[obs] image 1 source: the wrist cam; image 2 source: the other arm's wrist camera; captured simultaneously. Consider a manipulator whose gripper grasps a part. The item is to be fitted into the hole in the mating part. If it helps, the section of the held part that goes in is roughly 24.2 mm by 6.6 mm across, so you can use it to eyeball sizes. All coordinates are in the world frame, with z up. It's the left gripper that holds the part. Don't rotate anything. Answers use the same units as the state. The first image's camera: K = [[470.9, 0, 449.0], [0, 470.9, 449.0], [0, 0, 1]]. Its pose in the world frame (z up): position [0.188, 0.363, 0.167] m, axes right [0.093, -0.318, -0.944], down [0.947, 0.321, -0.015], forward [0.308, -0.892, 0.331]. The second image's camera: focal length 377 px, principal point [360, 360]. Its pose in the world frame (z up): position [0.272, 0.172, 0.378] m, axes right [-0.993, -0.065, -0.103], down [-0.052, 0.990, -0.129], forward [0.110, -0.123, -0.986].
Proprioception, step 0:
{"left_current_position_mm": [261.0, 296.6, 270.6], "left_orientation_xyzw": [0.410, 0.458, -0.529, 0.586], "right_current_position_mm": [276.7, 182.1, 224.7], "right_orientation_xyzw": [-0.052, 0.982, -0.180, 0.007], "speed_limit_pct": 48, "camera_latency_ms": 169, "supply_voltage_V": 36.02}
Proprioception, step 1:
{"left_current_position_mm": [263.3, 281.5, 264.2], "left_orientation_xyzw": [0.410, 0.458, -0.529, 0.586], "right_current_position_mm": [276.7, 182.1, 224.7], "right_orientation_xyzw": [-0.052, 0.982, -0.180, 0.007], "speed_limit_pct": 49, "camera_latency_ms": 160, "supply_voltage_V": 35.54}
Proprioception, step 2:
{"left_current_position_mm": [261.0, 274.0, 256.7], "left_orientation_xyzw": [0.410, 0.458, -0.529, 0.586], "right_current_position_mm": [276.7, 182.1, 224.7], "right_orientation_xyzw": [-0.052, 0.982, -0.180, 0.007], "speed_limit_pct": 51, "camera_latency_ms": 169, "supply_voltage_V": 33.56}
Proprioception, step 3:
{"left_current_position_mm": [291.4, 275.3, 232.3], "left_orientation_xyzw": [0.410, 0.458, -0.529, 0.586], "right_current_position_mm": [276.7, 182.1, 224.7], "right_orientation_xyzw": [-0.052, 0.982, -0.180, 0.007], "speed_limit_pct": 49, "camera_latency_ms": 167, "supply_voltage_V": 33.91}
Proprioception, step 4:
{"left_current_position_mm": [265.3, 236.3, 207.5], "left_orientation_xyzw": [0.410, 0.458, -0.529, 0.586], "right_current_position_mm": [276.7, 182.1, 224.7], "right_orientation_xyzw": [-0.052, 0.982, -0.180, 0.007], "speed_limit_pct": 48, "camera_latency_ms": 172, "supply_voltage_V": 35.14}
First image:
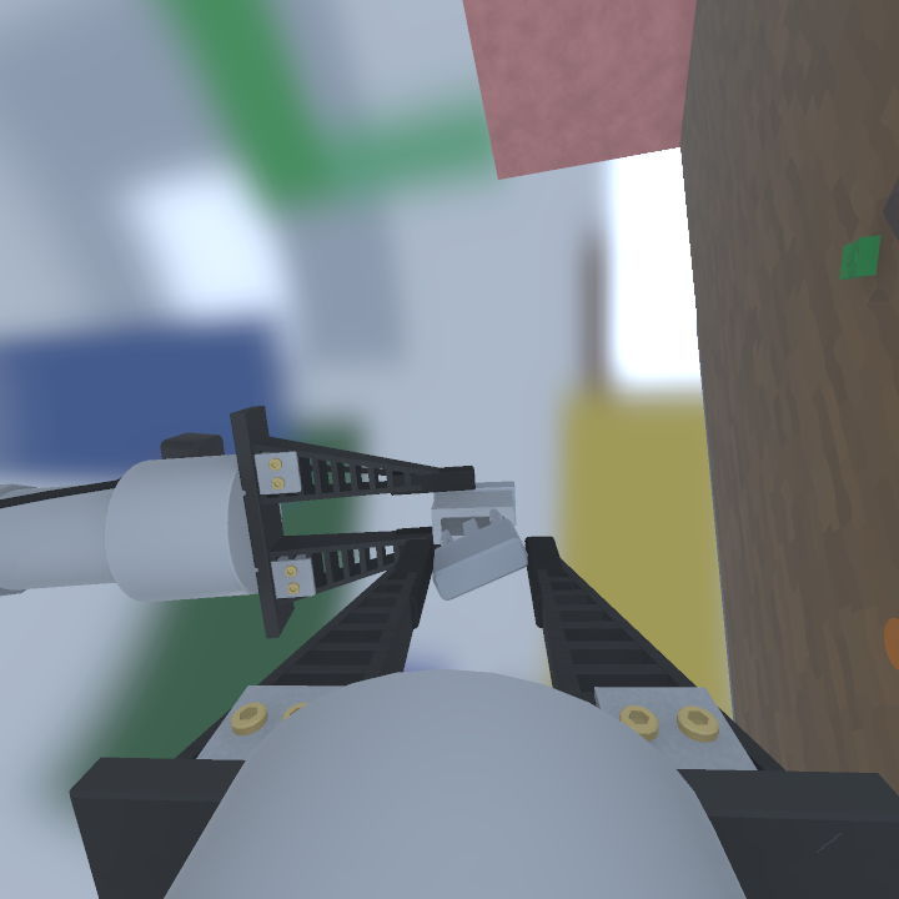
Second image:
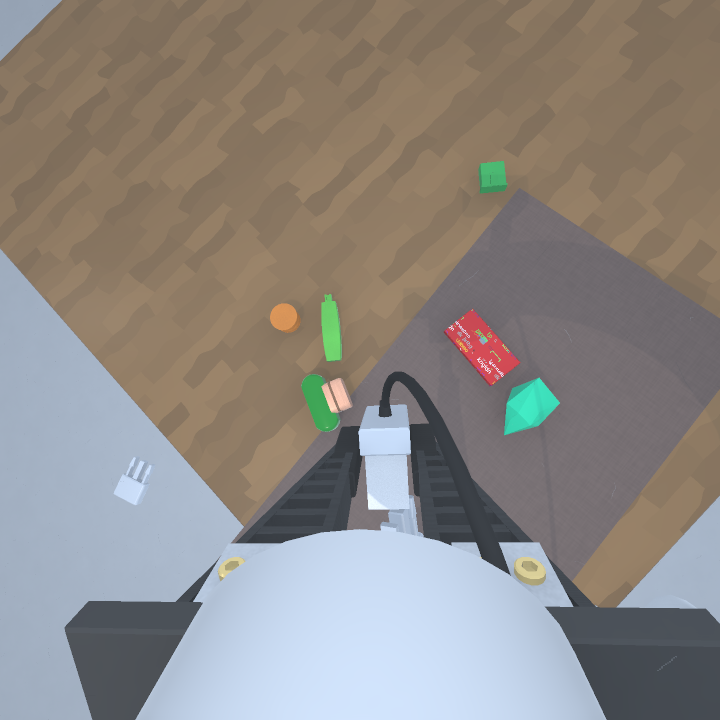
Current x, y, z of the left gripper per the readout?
[265.3, 236.3, 207.5]
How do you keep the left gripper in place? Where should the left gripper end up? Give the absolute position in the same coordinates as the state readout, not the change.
[265.3, 236.3, 207.5]
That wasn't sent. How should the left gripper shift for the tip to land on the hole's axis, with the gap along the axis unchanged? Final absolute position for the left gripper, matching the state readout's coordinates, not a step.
[268.0, 236.6, 207.5]
